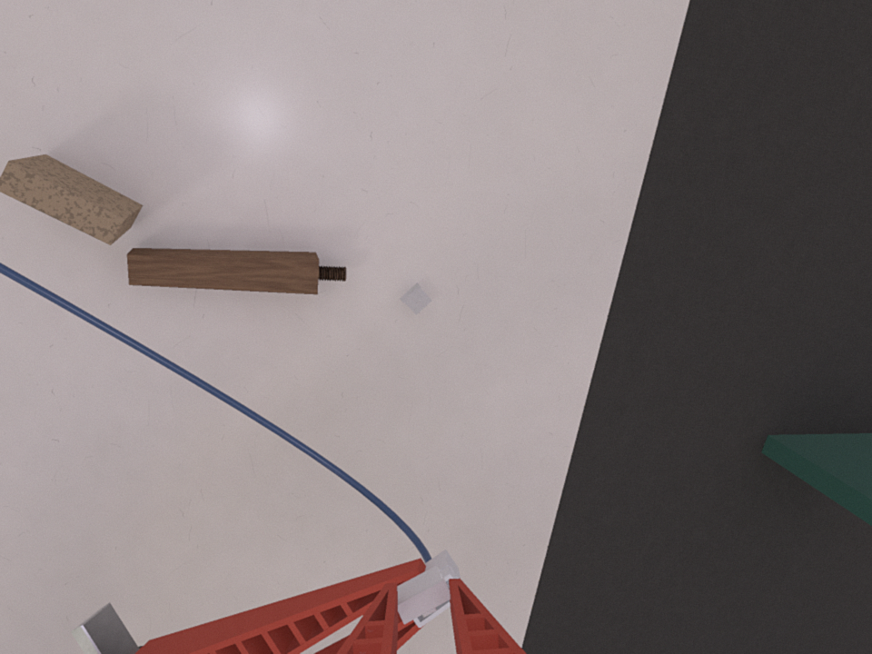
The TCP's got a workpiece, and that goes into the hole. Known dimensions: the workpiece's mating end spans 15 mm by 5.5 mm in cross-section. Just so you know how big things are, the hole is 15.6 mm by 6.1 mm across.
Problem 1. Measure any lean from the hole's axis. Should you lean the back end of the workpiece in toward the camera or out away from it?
away

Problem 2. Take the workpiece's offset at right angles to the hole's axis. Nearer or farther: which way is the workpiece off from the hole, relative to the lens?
Nearer

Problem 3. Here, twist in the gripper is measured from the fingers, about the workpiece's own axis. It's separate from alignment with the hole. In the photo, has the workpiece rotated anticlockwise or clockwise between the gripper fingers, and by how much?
It has rotated 22° anticlockwise between the fingers.

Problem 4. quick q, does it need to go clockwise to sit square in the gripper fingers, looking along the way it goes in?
yes

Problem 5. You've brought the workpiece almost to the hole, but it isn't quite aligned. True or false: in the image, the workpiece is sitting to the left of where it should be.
True

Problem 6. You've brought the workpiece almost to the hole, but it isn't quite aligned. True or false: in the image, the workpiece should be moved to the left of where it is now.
False

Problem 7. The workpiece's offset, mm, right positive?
-4.5 mm

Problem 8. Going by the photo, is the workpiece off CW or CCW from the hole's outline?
It's off 9° CW.

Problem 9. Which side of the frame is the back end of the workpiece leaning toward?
Right
